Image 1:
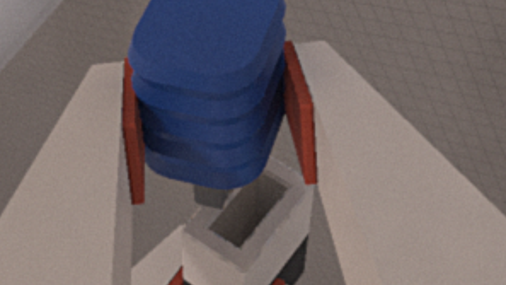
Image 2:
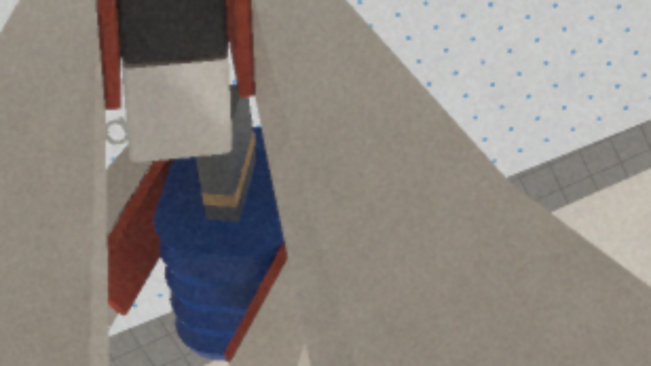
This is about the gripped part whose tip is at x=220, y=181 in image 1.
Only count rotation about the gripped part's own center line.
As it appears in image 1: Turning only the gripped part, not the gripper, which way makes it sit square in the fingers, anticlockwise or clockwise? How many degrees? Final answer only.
anticlockwise, 23 deg

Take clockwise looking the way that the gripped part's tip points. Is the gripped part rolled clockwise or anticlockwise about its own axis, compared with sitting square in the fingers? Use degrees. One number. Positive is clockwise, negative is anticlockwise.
23

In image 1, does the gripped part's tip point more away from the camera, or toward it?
away
